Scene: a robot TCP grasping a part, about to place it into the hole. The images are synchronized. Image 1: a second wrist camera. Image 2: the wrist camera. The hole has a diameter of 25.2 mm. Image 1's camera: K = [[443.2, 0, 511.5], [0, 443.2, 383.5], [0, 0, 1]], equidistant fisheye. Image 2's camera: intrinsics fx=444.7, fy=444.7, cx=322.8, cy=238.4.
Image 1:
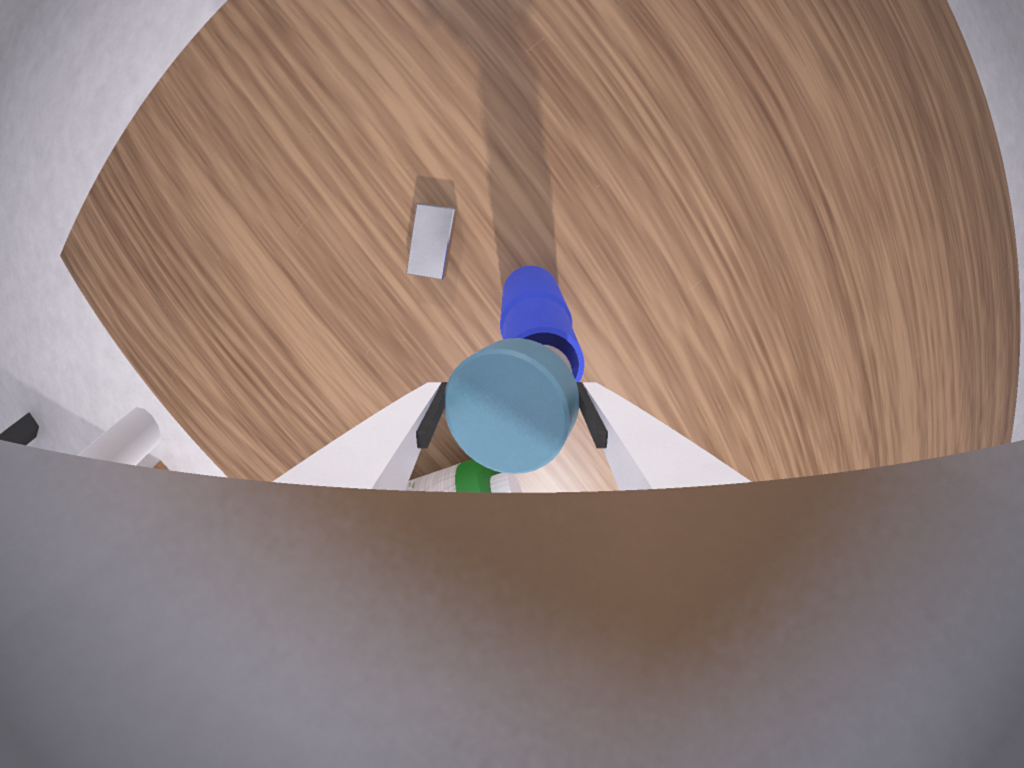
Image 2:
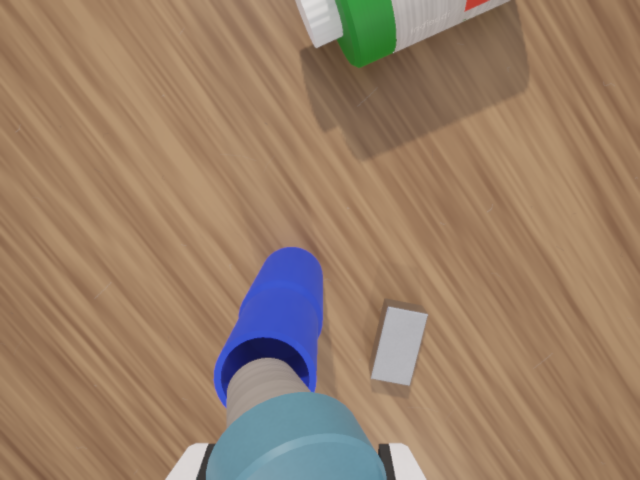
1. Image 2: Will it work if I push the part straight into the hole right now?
No. Swing the part's rear end 20 degrees left, pivoting on its leading end. Then push it straight in.
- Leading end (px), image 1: (544, 372)
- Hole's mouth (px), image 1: (543, 366)
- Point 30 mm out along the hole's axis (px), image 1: (549, 407)
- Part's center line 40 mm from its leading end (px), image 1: (503, 414)
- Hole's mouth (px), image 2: (265, 379)
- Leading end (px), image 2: (262, 389)
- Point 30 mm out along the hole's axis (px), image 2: (247, 446)
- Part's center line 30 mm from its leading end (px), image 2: (291, 473)
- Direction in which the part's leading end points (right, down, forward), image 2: [-0.33, -0.28, 0.90]
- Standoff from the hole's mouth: 5 mm
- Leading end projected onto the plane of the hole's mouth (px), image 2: (265, 379)
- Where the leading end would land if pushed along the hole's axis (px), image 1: (543, 366)
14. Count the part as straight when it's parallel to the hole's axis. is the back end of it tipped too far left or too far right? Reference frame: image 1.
left
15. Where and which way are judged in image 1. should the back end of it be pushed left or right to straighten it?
right
